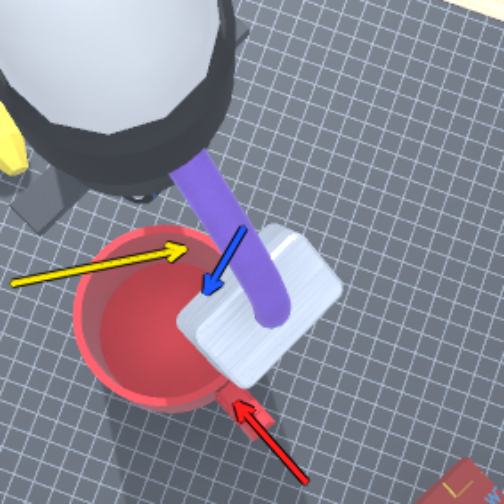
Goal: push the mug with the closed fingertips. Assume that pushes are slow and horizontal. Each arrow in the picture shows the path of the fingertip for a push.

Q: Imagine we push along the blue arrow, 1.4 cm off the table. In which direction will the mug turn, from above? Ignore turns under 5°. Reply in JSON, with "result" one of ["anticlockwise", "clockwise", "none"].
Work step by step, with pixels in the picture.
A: The push goes from (243, 229) to (206, 291).
In the picture, it goes mostly down.
The center of mass is at (177, 335). Projected to the push's height, it's at (178, 340).
The push's line passes through the center of mass.
Pushing down, through the center of mass, slides it with almost no turn.
Answer: {"result": "none"}
